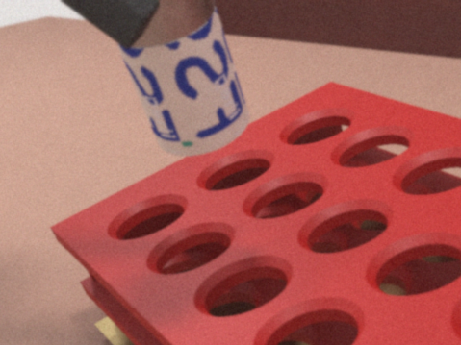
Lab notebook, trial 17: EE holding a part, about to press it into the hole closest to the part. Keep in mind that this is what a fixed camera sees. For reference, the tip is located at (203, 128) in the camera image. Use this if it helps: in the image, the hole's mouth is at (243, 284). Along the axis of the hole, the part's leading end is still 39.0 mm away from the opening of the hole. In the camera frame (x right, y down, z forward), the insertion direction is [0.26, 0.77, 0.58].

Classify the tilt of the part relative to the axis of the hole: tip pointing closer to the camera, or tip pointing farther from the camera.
farther
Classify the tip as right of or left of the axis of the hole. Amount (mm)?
right, 5.0 mm
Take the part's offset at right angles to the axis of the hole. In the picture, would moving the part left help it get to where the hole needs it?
Yes
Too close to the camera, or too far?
Too far.
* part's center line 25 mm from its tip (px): (165, 22)
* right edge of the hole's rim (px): (284, 268)
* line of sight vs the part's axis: 60.0°
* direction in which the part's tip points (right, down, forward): [0.19, 0.67, 0.72]
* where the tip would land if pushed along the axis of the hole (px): (260, 273)
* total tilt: 10.7°
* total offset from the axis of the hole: 5.4 mm
